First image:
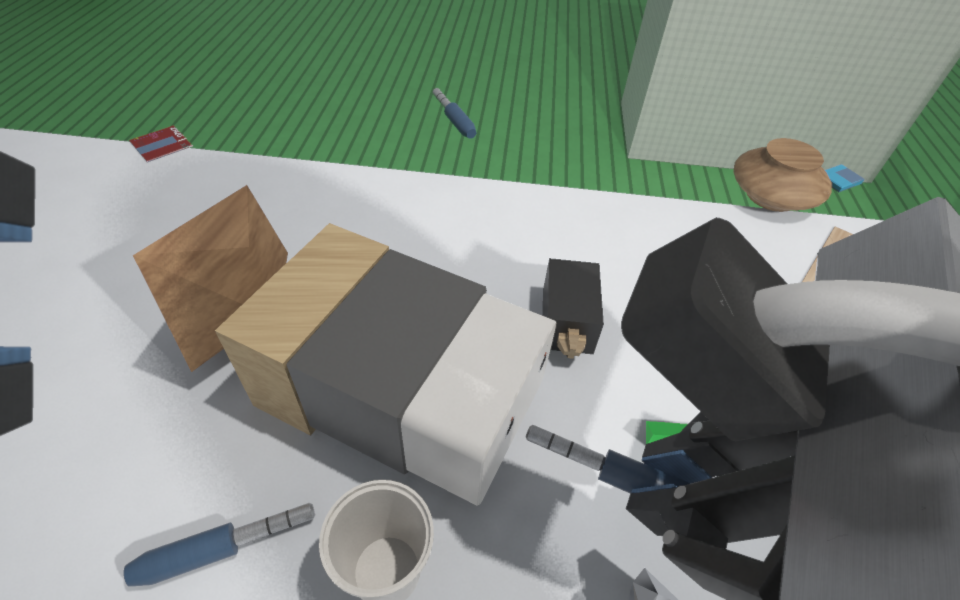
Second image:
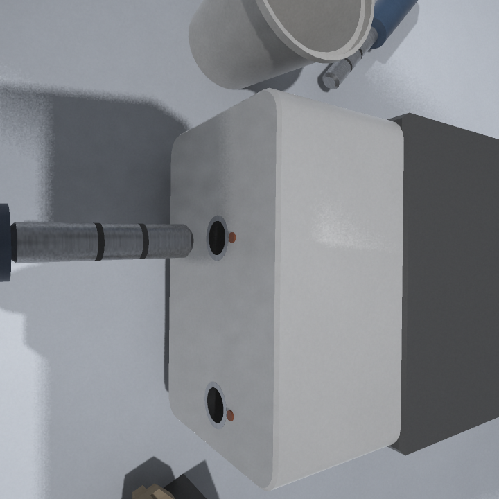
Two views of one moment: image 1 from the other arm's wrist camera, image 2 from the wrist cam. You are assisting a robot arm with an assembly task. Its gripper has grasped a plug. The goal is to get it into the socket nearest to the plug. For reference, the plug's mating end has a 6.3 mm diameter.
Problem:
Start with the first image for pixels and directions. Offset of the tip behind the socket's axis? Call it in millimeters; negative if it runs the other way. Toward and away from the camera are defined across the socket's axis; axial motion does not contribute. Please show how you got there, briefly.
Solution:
The first image: tip at [527, 431], socket at [510, 427]
The second image: tip at [188, 240], socket at [217, 238]
Let g be the gap along the axis, d the offset away from the first image's camera, and s the offset downward in the first image
s ≈ -1.3 mm
In the first image it looks 6.8 mm out along the axis: 0.99 g + 0.13 d = 6.8
In the second image it looks 0.7 mm across the axis (down is positive): 0.5 d - 0.87 s = 0.7
Solving: g = 7.0 mm, d = -0.9 mm
Answer: -0.9
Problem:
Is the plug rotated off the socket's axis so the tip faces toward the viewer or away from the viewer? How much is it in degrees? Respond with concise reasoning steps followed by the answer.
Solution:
If it were straight, the plug would be seen about 85° from end-on
It's seen about 85° from end-on
Its tail end leans 85 - 85 = 0°
Answer: 0 deg
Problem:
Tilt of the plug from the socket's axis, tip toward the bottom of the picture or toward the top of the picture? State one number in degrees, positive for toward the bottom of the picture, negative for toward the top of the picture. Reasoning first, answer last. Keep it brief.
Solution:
Tip at [527, 431]
30 mm back along its center line: [603, 464]
If it were straight, that would be at [602, 465]
The difference has a component of 2.0 px toward the top of the picture
At about 2.77 px/mm, that's 2.0 / 2.77 = 0.7 mm
Its tail end leans asin(0.7 / 30) = 1° that way, so its tip points toward the bottom of the picture
Answer: 1
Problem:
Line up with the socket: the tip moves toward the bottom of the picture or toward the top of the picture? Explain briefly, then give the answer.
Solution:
Tip at [527, 431], socket at [510, 427]
Gap along the axis ≈ 6.9 mm
Pushed straight in, it lands at [511, 423]
Its miss has a component of 3.4 px toward the top of the picture
Scale that way ≈ 2.64 px/mm
Offset = 3.4 / 2.64 = 1.3 mm
Answer: Down
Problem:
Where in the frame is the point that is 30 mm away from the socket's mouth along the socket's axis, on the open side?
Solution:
[583, 460]
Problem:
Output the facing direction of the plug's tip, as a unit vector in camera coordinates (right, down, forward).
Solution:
[-0.91, -0.34, 0.24]
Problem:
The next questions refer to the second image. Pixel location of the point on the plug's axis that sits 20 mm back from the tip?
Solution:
[77, 241]
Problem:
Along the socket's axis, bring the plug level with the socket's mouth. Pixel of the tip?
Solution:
[220, 241]
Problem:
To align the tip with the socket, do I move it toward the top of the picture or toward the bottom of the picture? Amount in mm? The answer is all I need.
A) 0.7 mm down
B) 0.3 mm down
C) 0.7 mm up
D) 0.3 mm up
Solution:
C
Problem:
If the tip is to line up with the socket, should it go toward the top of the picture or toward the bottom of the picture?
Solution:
Up
